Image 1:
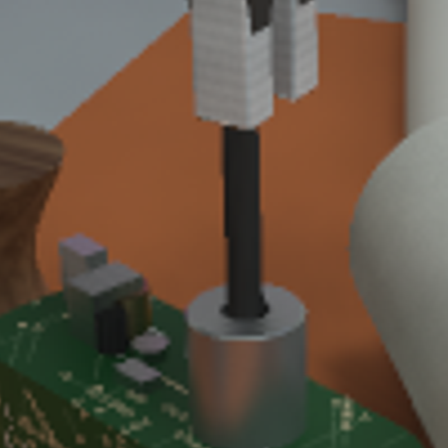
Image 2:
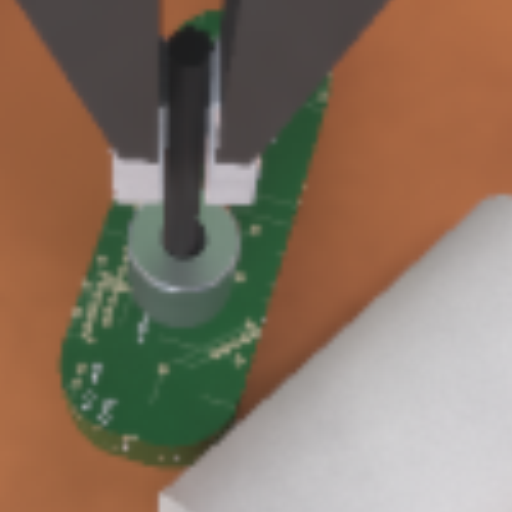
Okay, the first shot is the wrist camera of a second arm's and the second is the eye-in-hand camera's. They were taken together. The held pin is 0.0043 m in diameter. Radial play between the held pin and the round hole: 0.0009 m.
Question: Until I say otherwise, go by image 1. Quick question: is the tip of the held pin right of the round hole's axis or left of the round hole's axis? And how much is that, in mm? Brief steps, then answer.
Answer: Tip at [245, 310], round hole at [245, 309]
Gap along the axis ≈ 0.1 mm
Pushed straight in, it lands at [245, 311]
Its miss has a component of 0.2 px right
Scale that way ≈ 8.3 px/mm
Offset = 0.2 / 8.3 = 0.0 mm
=> 0.0 mm

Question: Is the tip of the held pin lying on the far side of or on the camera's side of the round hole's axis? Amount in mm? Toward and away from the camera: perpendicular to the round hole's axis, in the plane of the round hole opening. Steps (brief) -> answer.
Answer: Image 1: tip at [245, 310], round hole at [245, 309]
Image 2: tip at [179, 240], round hole at [183, 237]
Let g be the gap along the axis, d the offset away from image 1's camera, and s the offset to the right in image 1
s ≈ 0.0 mm
In image 1 it looks -0.2 mm out along the axis: 0.88 g + 0.47 d = -0.2
In image 2 it looks -0.5 mm across the axis (right is positive): 0.81 d + 0.59 s = -0.5
Solving: g = 0.1 mm, d = -0.6 mm
=> Camera's side, 0.6 mm

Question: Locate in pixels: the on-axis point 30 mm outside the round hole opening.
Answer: [238, 78]

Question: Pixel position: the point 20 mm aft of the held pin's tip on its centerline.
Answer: [240, 159]

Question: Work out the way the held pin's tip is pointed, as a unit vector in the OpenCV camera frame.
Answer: [0.00, 0.86, 0.51]

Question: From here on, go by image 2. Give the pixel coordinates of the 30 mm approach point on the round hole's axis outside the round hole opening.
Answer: [190, 140]

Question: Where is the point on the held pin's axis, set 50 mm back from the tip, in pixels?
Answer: [190, 53]

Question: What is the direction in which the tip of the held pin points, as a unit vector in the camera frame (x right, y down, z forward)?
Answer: [0.00, 0.32, 0.95]

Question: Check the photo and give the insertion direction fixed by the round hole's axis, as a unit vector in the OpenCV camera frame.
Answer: [0.00, 0.32, 0.95]

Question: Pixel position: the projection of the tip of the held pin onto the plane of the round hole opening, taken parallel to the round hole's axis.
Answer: [179, 240]
